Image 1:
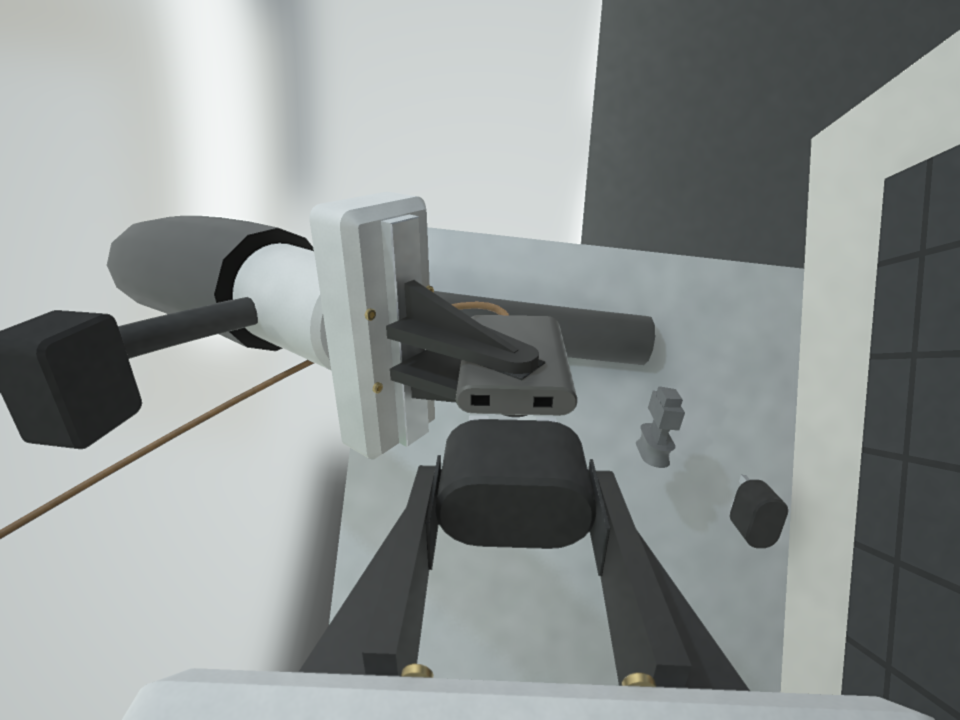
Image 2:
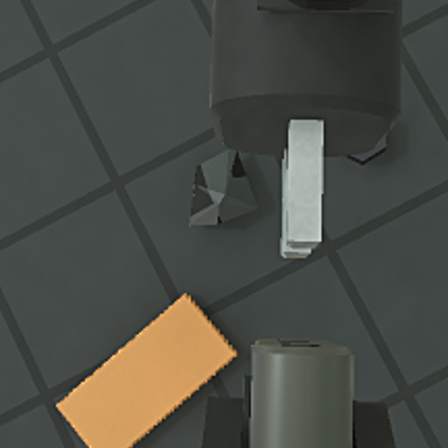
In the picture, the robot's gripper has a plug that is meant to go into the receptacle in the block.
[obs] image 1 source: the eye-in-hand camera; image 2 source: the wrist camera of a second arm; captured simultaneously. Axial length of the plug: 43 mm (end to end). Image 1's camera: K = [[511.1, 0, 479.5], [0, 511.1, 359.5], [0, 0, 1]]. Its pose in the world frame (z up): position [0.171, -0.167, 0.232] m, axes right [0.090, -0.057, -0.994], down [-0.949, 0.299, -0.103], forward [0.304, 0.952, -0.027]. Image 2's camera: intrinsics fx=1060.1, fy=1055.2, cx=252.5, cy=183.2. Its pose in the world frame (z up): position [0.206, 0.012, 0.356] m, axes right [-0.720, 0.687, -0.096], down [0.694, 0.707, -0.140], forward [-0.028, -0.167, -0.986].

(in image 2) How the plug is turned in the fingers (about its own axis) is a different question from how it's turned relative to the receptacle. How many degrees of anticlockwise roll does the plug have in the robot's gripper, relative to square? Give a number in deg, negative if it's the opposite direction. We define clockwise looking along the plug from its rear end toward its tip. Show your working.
Across its tip, its midline runs from (283, 252) to (314, 252)
Square in the fingers, that would run from (283, 252) to (314, 252)
So it's rolled about 0°
Answer: 0

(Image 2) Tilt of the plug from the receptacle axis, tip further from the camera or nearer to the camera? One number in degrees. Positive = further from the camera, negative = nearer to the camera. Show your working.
Tip at (298, 252)
30 mm back along its center line: (304, 33)
If it were straight, that would be at (304, 33)
The difference has a component of 0.0 px further from the camera
At about 1.95 px/mm, that's 0.0 / 1.95 = 0.0 mm
Its rear end leans asin(0.0 / 30) = 0° that way
Answer: 0

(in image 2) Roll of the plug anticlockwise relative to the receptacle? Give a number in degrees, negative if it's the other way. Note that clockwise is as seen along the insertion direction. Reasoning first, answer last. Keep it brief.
Across its tip, its midline runs from (283, 252) to (314, 252)
Matched to the receptacle, that would run from (283, 252) to (314, 252)
So it's rolled about 0°
Answer: 0

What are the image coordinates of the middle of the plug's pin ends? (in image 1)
(512, 420)

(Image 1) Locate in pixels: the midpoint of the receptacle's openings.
(511, 401)

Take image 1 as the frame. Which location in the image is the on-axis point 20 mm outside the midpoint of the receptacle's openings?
(512, 435)

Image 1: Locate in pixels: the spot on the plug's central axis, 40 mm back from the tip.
(515, 508)

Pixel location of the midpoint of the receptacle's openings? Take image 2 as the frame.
(296, 342)

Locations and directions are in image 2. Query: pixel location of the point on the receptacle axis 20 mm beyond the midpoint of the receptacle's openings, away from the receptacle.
(300, 192)

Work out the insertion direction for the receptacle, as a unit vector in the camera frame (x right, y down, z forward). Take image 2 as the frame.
[-0.03, 0.99, -0.12]

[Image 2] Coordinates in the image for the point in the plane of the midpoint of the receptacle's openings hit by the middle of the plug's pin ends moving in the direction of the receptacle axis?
(296, 342)

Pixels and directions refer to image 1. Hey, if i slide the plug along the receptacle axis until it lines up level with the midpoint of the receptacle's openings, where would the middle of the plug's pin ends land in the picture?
(511, 401)
